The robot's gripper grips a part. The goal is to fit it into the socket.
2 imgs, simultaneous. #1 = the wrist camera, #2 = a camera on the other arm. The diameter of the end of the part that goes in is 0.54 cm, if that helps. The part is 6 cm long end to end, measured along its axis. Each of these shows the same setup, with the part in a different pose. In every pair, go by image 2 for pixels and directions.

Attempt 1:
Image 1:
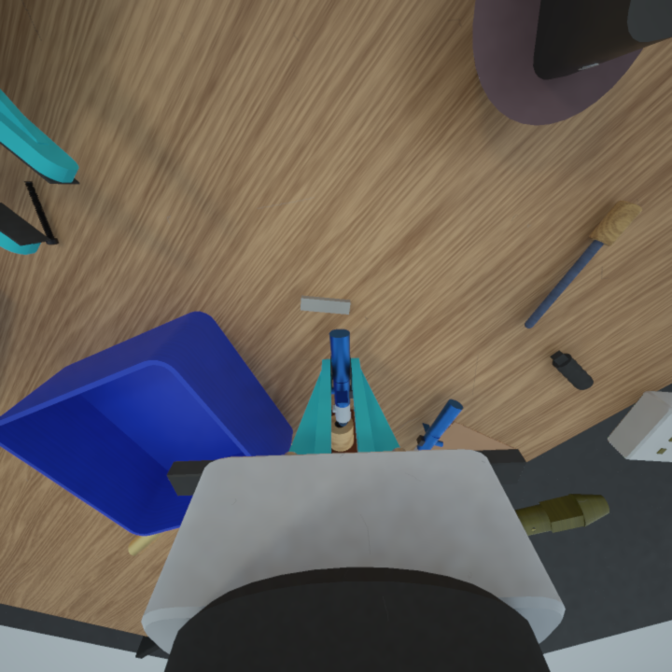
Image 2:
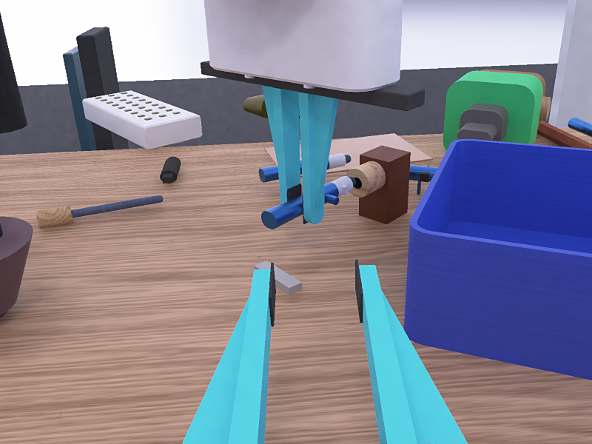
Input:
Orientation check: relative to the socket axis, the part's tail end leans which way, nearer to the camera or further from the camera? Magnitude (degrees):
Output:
0.0 degrees
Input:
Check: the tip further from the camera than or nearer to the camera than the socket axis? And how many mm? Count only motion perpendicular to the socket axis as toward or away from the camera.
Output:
1.1 mm further
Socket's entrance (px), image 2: [356, 183]

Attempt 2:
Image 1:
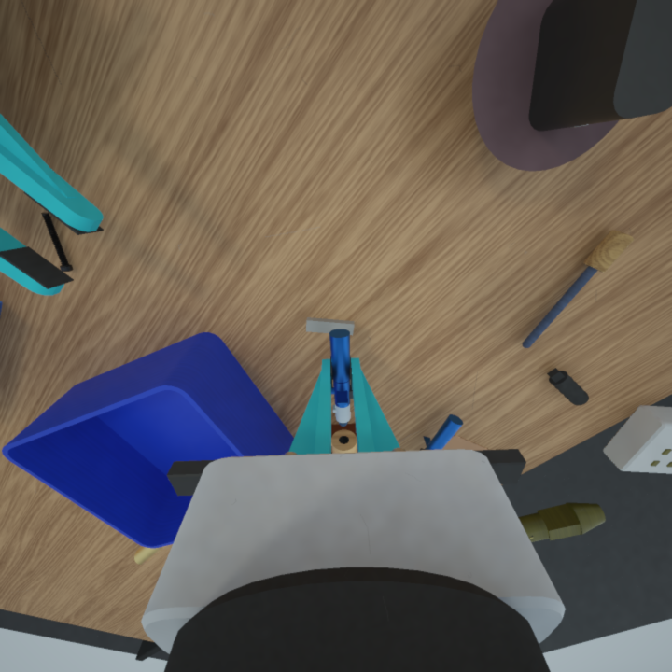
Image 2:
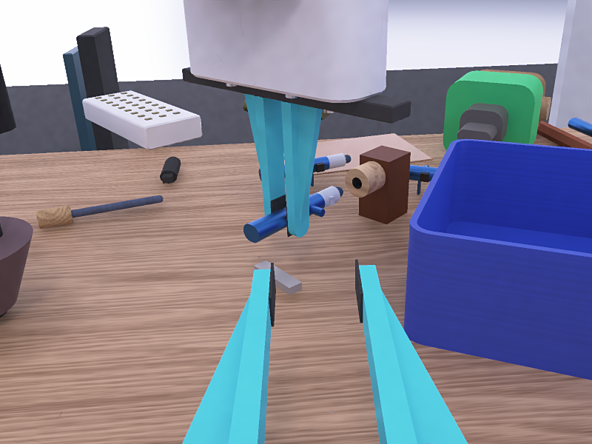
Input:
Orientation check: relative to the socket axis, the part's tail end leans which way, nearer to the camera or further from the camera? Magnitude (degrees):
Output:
0.0 degrees
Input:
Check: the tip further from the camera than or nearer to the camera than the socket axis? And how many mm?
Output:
0.0 mm
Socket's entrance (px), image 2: [356, 183]

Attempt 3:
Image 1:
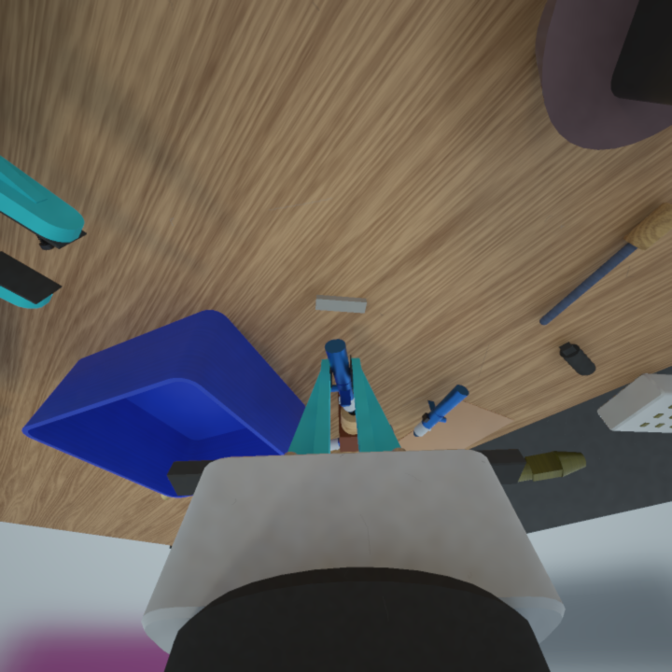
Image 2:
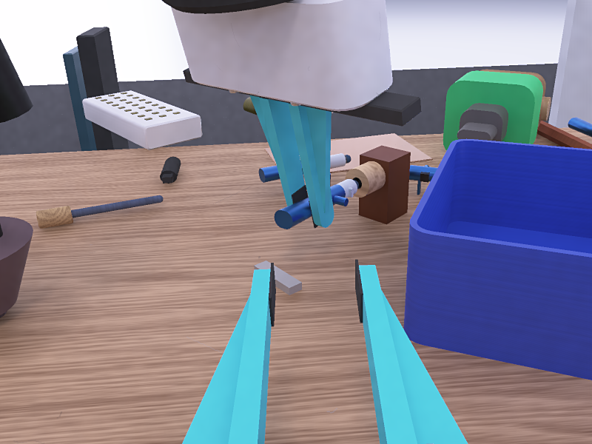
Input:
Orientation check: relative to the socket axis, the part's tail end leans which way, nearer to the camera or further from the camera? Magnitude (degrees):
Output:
8.1 degrees nearer
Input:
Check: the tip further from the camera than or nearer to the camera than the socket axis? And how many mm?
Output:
1.5 mm nearer
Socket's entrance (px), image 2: [356, 183]

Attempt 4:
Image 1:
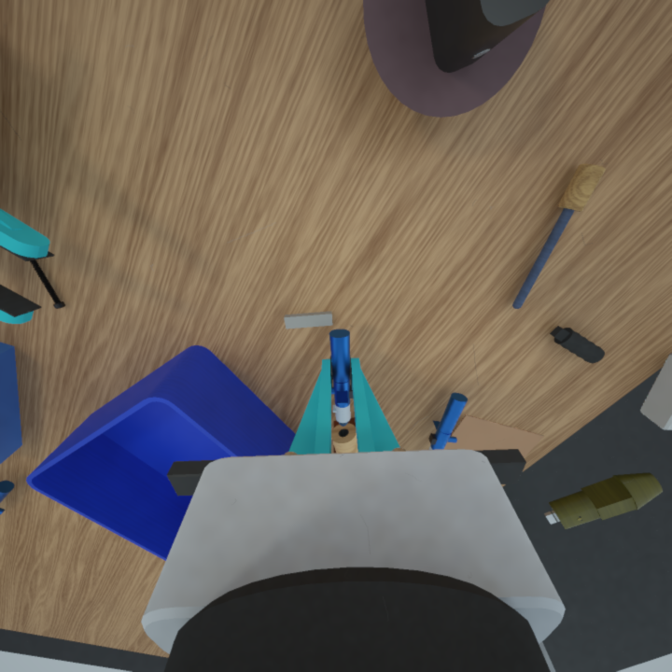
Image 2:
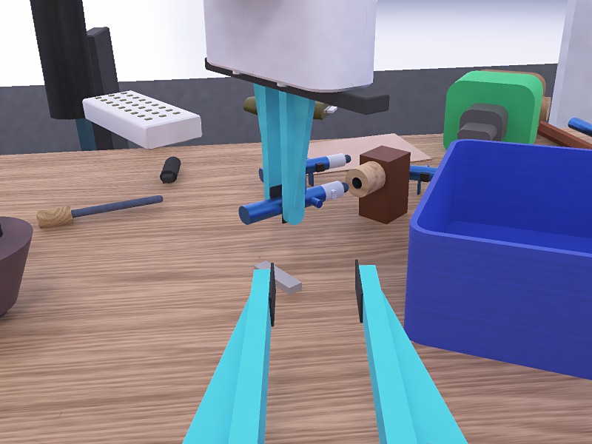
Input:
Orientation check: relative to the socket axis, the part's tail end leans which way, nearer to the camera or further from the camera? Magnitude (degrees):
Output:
7.7 degrees further
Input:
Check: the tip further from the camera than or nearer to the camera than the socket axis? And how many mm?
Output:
1.2 mm further
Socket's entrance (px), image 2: [356, 183]

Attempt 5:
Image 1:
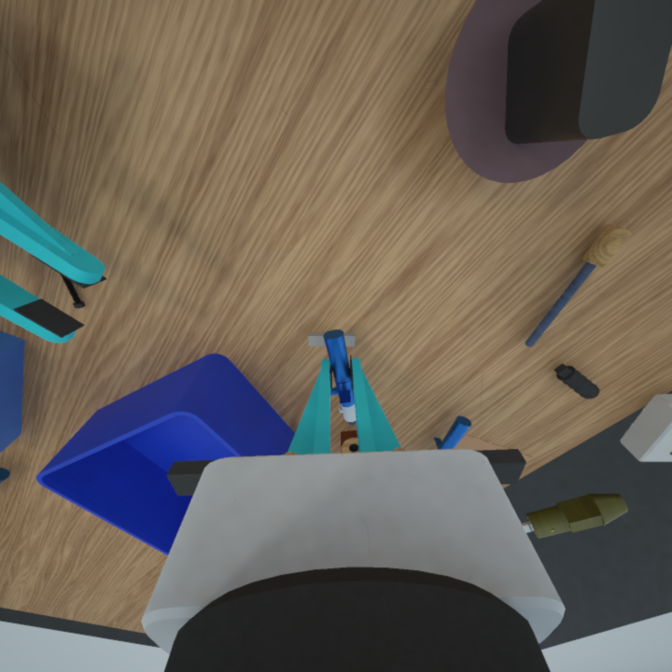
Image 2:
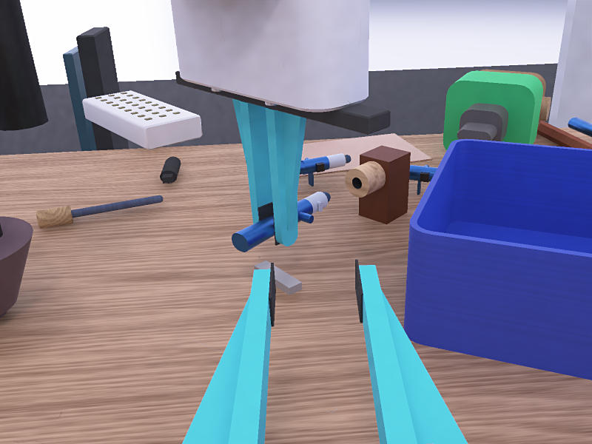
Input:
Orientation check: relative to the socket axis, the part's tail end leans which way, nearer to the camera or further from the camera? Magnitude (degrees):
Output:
2.5 degrees nearer
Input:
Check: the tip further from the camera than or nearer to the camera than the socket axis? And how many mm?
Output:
1.2 mm further
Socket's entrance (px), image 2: [356, 183]

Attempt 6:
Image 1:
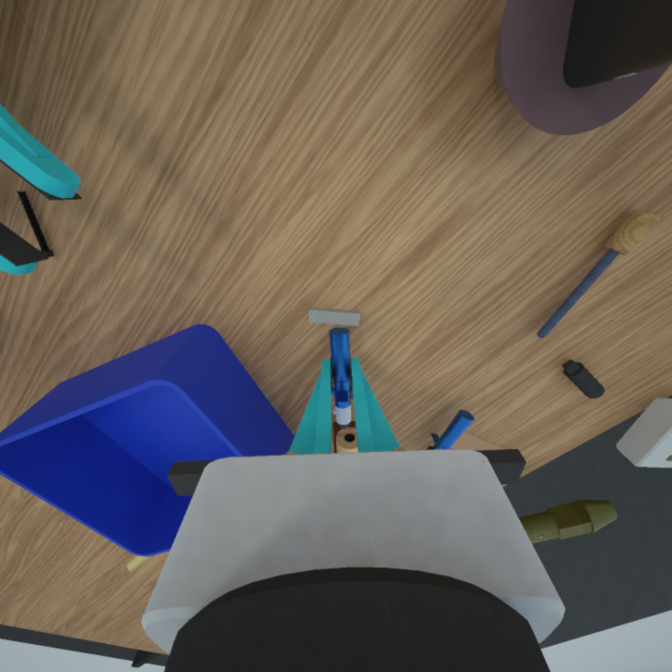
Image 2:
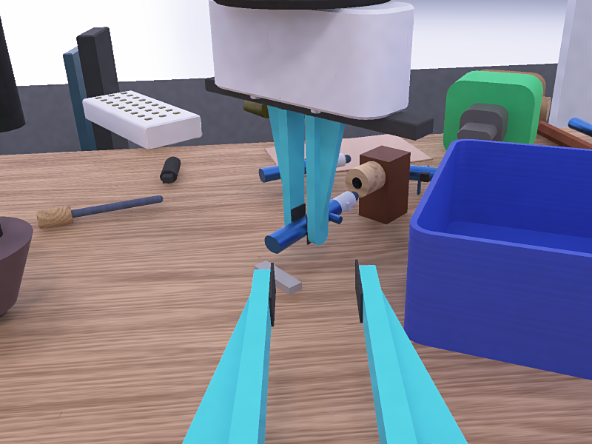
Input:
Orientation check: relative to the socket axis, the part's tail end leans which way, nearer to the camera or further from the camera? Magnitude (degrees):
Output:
1.7 degrees further
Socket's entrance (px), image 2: [356, 183]
